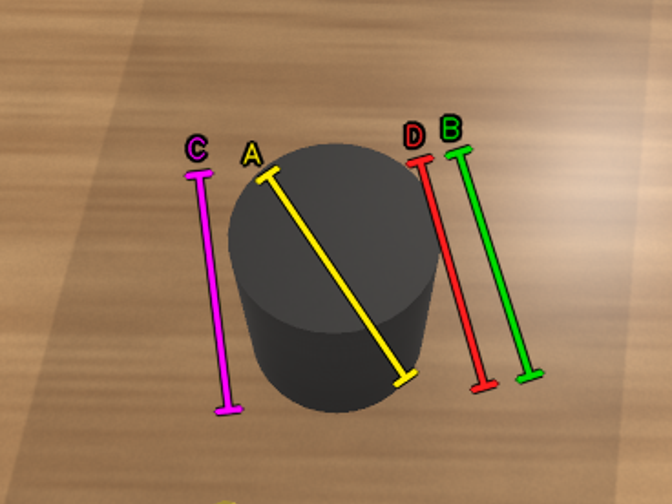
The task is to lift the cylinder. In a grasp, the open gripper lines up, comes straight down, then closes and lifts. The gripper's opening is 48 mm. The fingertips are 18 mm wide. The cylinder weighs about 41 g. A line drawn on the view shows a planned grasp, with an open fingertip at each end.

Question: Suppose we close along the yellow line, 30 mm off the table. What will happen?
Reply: It's held firmly, and lifts cleanly.
